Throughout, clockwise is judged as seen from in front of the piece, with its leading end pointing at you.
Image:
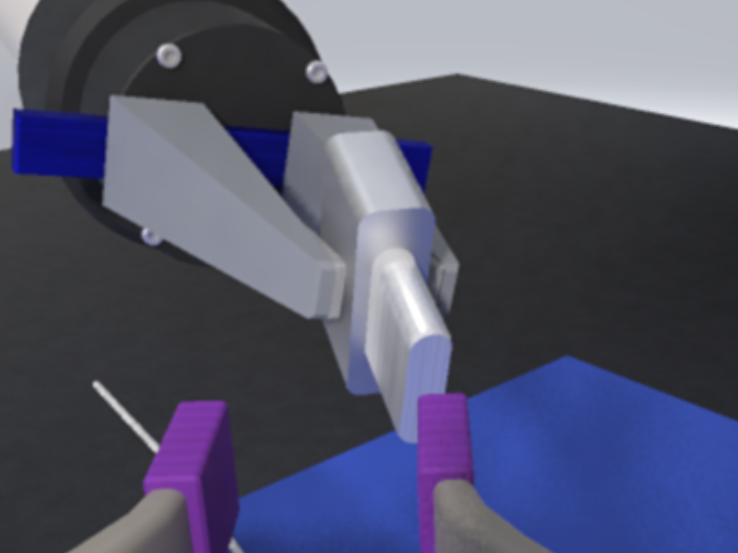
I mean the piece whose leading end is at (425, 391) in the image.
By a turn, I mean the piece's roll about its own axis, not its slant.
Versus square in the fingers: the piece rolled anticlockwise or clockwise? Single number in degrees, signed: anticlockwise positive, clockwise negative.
12

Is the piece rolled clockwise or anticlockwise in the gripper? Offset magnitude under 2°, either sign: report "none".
Anticlockwise

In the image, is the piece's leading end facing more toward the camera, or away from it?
Toward
